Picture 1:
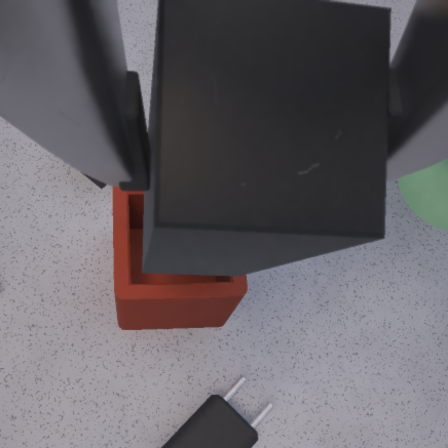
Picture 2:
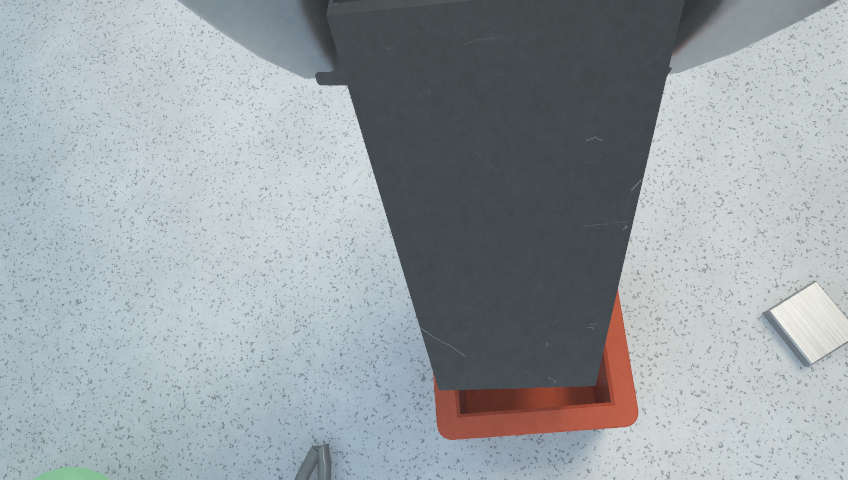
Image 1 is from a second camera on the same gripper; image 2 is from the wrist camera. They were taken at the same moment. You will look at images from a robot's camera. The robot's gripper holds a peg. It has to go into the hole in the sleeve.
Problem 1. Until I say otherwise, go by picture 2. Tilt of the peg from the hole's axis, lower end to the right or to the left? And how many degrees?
0.6 deg right
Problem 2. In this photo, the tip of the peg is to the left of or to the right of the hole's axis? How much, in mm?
4 mm left
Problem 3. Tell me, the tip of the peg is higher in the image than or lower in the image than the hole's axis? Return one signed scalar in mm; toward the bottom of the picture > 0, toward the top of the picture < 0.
-2
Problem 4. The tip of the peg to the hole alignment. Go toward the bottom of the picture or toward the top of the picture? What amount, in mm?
2 mm down
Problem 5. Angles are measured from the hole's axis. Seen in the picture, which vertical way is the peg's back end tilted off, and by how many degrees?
Up, 18.4°
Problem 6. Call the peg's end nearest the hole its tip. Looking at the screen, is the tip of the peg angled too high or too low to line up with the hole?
Too low
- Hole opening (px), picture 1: [179, 236]
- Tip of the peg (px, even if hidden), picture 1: [192, 226]
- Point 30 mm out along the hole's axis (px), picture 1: [186, 202]
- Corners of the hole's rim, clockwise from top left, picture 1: [128, 193], [222, 194], [231, 281], [130, 283]
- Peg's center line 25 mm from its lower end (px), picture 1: [200, 215]
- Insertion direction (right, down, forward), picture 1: [-0.14, 0.31, 0.94]
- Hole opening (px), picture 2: [525, 333]
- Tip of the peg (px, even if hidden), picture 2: [511, 320]
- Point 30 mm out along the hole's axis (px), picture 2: [528, 316]
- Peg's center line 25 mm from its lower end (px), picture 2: [509, 274]
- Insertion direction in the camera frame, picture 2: [0.13, 0.29, 0.95]
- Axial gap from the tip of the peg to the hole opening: 14 mm
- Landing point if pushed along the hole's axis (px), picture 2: [511, 328]
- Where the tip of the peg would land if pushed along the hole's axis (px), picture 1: [188, 240]
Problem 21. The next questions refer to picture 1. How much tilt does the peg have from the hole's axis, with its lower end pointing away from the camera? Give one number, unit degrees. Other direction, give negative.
17.9
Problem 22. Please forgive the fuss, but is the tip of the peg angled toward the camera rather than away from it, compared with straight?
No
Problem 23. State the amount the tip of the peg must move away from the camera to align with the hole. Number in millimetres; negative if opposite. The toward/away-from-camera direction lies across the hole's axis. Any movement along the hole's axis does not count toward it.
1
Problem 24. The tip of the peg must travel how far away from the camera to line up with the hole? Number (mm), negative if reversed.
1
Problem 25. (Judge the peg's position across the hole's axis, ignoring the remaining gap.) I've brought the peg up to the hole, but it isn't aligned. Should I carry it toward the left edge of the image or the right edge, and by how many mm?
The left edge, 5 mm
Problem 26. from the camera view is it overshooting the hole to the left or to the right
to the right
